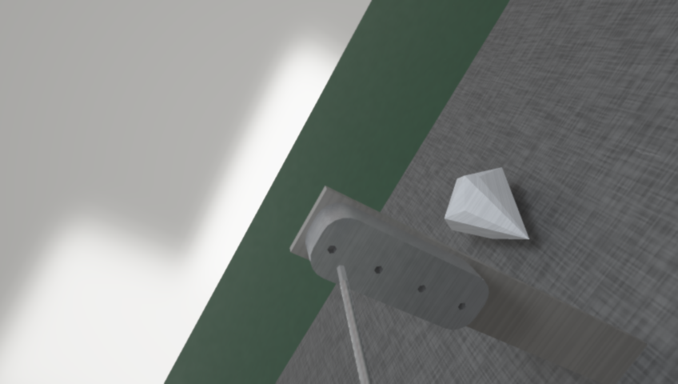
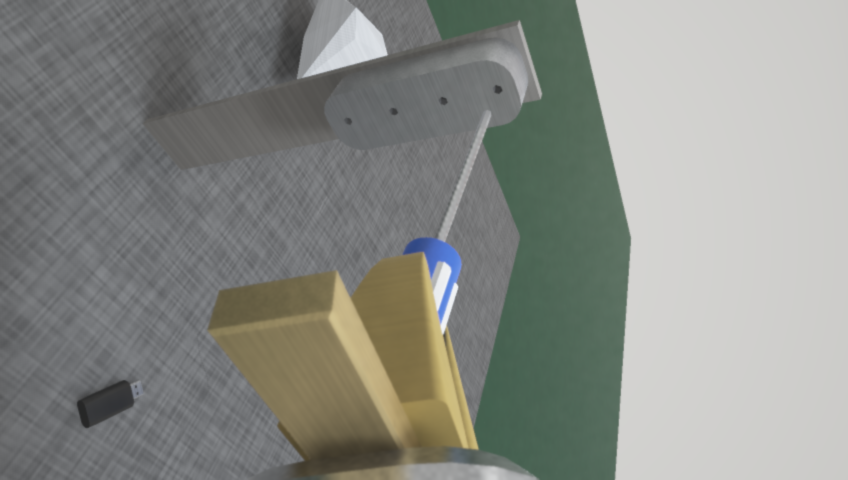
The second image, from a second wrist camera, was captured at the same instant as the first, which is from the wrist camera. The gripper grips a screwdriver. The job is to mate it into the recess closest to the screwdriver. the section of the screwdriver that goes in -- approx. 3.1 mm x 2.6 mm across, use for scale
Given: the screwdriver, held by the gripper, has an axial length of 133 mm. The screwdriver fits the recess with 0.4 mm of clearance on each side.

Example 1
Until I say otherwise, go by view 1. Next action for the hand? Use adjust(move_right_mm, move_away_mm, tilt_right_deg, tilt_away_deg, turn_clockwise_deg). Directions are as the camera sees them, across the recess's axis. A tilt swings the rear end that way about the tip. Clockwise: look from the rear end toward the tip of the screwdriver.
adjust(-0.6, -0.5, 5, -1, -11)
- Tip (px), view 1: x=340, y=268
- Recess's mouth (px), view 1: x=332, y=249
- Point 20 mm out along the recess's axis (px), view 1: x=341, y=274
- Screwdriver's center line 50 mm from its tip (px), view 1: x=363, y=367
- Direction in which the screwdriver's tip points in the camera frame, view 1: [-0.11, -0.38, 0.92]
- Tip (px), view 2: x=487, y=113
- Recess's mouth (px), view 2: x=497, y=89
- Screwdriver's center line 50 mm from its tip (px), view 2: x=454, y=199
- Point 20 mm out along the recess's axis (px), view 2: x=486, y=121
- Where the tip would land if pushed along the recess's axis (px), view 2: x=495, y=90
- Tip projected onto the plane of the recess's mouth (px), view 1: x=333, y=249
